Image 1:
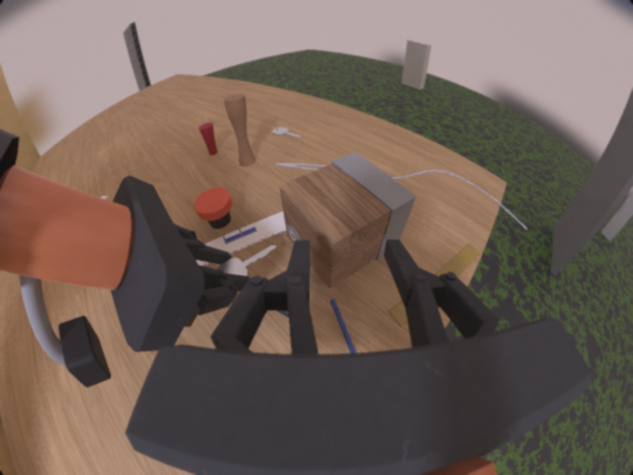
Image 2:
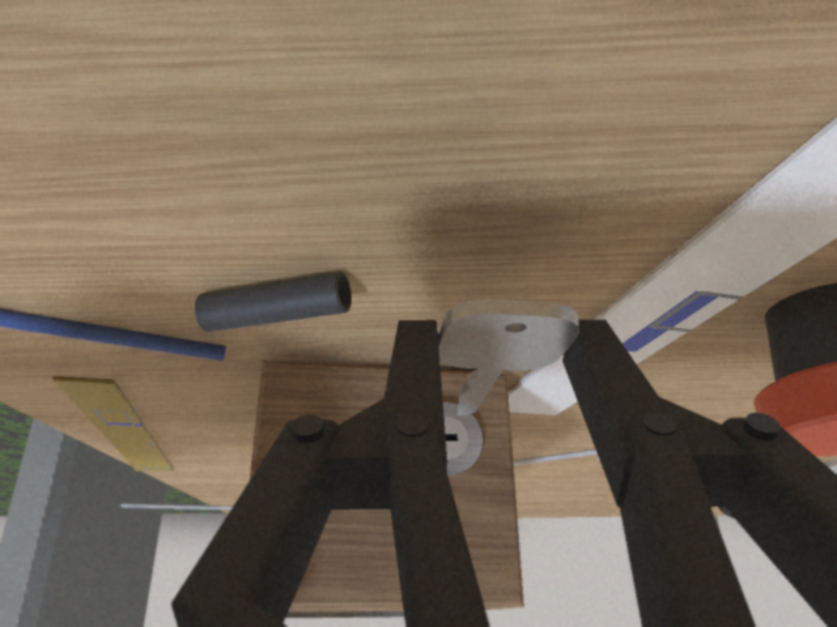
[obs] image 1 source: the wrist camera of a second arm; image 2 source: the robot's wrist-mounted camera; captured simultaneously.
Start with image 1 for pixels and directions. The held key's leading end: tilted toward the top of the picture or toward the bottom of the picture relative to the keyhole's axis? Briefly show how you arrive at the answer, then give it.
Leading end at [275, 246]
30 mm back along its center line: [246, 264]
If it were straight, that would be at [245, 262]
The difference has a component of 1.6 px toward the bottom of the picture
At about 1.17 px/mm, that's 1.6 / 1.17 = 1.4 mm
Its tail end leans asin(1.4 / 30) = 3° that way, so its leading end points toward the top of the picture
Answer: Up
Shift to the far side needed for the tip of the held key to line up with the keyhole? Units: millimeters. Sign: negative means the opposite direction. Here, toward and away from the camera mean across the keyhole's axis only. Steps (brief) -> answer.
Image 1: leading end at [275, 246], keyhole at [293, 236]
Image 2: leading end at [461, 411], keyhole at [446, 437]
Let g be the gap along the axis, d the offset away from image 1's camera, and s the offset downward in image 1
s ≈ 1.2 mm
In image 1 it looks 17.8 mm out along the axis: 0.96 g + 0.27 d = 17.8
In image 2 it looks 7.3 mm out along the axis: 0.33 g + 0.94 d - 0.05 s = 7.3
Solving: g = 18.1 mm, d = 1.5 mm
Answer: -1.5
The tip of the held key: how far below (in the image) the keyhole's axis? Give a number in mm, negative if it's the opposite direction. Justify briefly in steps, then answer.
Leading end at [275, 246], keyhole at [293, 236]
Gap along the axis ≈ 18.1 mm
Pushed straight in, it lands at [293, 237]
Its miss has a component of 1.3 px toward the bottom of the picture
Scale that way ≈ 1.12 px/mm
Offset = 1.3 / 1.12 = 1.2 mm
Answer: 1.2
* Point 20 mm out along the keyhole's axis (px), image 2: [463, 416]
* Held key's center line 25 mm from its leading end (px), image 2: [482, 375]
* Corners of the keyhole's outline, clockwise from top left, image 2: [435, 433], [457, 433], [458, 441], [435, 441]
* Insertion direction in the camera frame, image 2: [-0.17, 0.43, 0.89]
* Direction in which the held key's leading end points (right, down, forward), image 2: [-0.13, 0.45, 0.88]
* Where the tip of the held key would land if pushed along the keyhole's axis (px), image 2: [446, 430]
